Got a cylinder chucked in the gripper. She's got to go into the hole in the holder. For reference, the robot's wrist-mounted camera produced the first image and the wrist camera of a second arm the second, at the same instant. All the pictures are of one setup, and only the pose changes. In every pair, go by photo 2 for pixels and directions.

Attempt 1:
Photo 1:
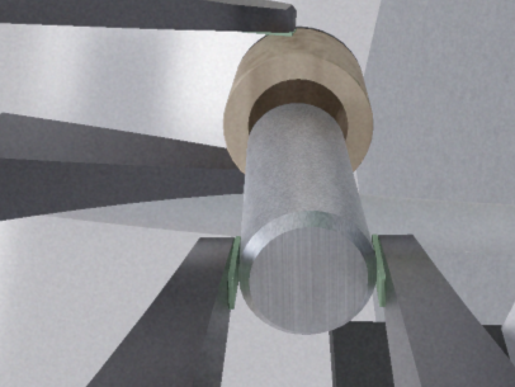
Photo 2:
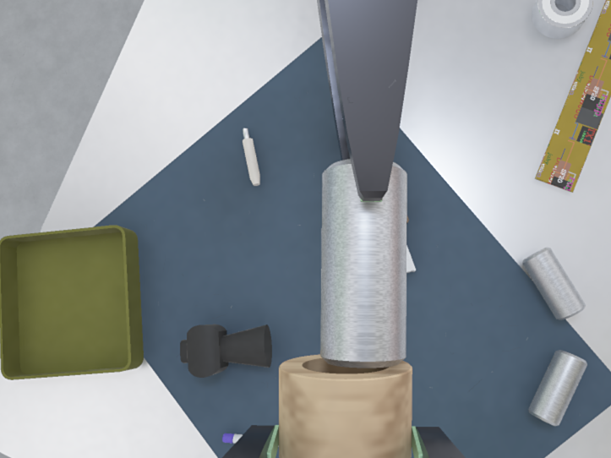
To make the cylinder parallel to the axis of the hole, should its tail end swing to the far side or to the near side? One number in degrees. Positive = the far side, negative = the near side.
-3
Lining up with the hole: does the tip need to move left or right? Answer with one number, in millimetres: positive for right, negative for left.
-5.1
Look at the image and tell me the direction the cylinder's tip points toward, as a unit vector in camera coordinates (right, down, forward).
[-0.01, 1.00, -0.03]

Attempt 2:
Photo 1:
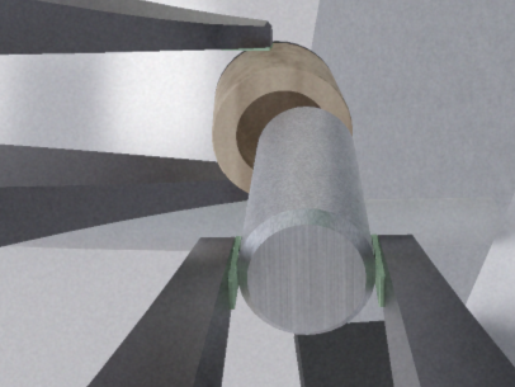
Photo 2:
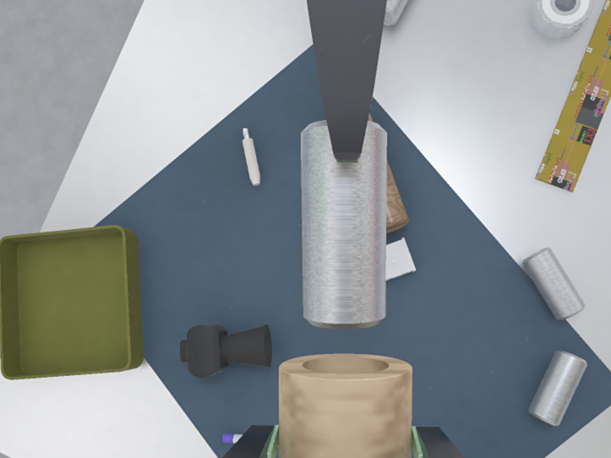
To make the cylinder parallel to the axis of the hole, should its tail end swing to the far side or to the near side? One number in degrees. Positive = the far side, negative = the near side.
6
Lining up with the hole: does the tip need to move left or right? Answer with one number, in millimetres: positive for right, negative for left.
0.4
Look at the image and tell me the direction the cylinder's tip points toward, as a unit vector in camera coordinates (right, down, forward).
[0.00, 0.99, 0.12]

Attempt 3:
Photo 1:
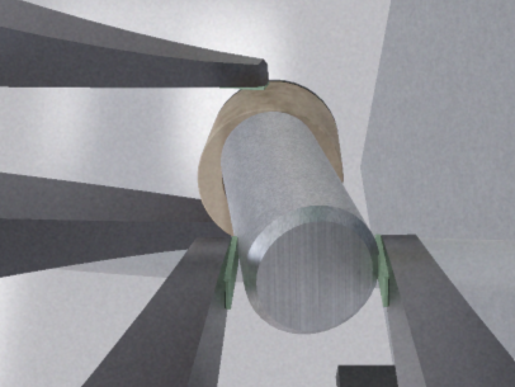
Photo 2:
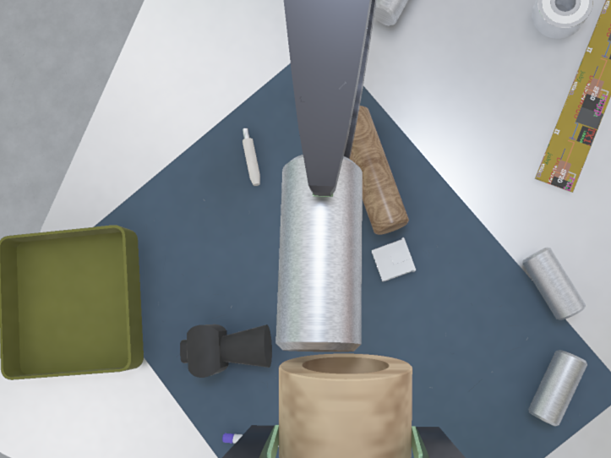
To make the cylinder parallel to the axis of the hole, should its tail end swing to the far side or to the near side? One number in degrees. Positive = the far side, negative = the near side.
-11
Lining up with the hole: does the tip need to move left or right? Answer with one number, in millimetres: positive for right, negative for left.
8.0
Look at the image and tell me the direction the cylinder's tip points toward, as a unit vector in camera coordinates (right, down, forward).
[-0.01, 0.98, -0.17]

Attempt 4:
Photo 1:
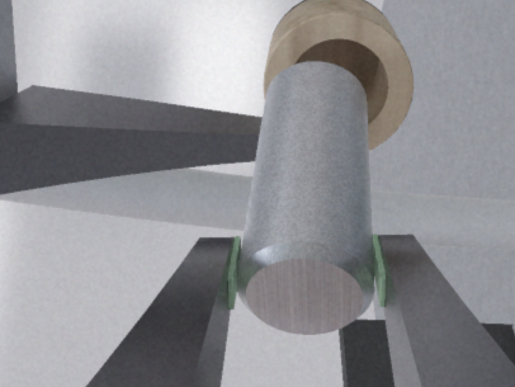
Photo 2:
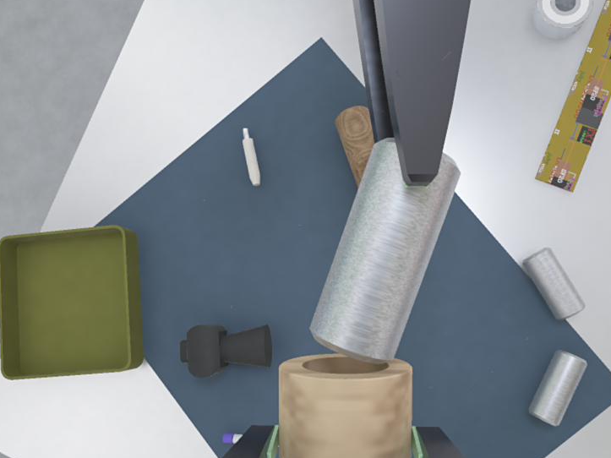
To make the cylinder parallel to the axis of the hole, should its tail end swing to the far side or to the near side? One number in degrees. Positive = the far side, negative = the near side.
3
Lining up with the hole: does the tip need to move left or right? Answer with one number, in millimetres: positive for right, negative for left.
-1.0
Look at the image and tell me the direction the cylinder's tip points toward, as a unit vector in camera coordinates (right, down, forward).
[-0.33, 0.94, 0.07]

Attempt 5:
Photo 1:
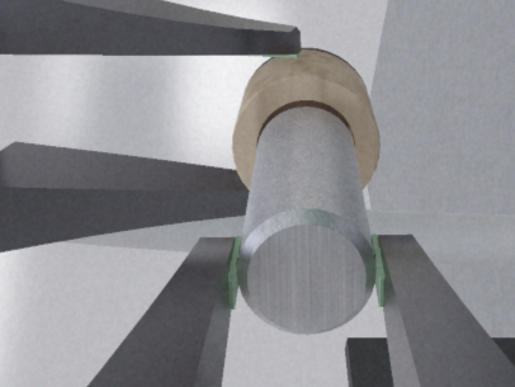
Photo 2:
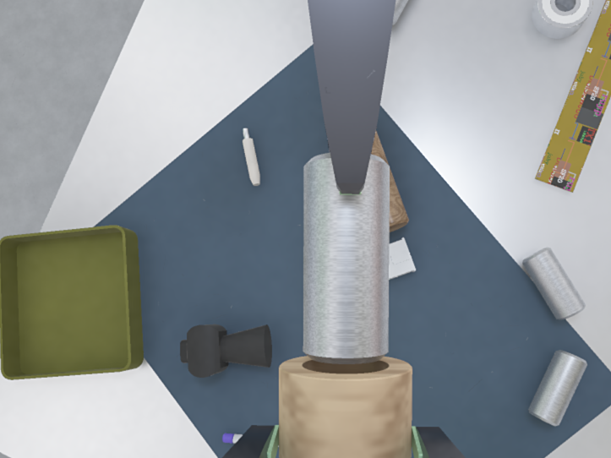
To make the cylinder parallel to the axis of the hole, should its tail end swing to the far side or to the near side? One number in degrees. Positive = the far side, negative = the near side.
0
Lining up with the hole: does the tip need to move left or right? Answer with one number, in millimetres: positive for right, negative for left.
0.0
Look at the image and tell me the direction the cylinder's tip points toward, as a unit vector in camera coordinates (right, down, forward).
[-0.01, 1.00, 0.02]

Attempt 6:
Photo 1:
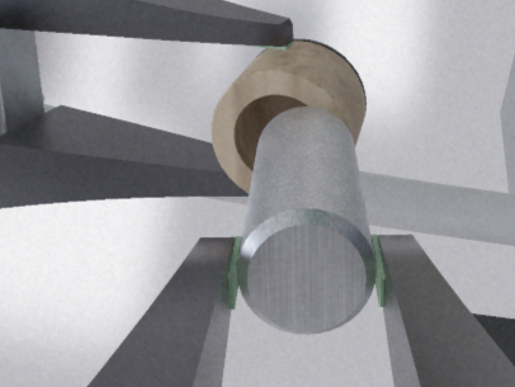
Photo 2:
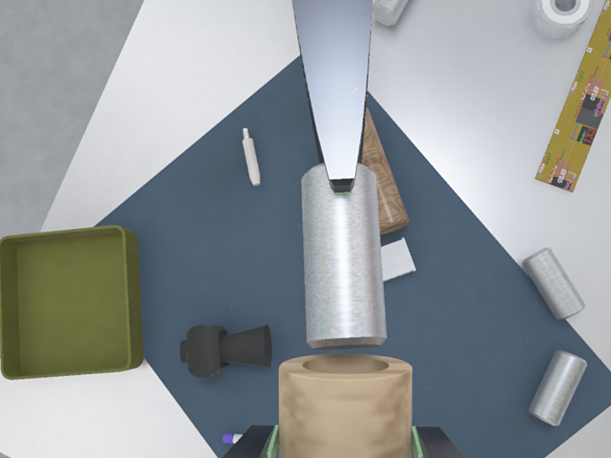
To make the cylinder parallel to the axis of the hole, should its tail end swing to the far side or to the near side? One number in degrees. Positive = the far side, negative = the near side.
-12
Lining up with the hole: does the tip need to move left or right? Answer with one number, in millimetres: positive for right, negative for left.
-0.5
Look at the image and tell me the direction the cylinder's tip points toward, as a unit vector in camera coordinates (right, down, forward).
[0.05, 0.98, -0.19]
